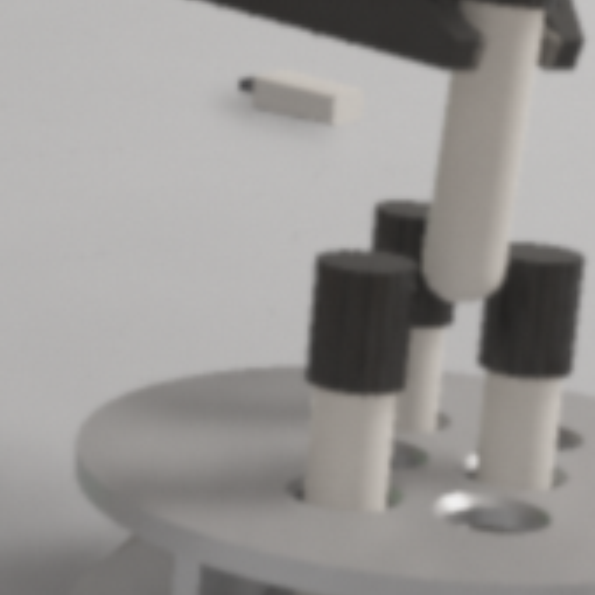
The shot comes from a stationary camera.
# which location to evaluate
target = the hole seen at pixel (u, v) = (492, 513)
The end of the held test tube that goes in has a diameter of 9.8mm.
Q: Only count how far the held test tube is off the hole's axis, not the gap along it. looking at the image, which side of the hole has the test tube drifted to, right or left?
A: left
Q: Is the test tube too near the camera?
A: No
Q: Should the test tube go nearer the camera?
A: Yes
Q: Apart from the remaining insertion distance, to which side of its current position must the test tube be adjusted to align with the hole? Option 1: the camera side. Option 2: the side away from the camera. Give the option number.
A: 1
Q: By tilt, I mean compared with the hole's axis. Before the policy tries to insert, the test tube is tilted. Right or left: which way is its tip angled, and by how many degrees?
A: Left, 3 degrees
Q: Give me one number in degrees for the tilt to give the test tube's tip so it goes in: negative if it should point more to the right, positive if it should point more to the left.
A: -3°
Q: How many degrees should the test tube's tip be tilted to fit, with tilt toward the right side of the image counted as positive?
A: 3°
